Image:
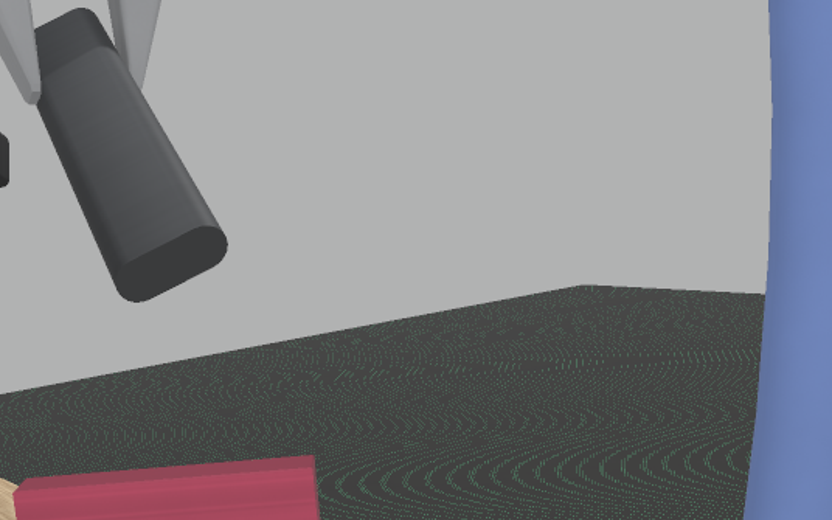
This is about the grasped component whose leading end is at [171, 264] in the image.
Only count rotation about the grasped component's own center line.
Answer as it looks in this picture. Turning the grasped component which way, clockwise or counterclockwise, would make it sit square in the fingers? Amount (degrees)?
30° clockwise
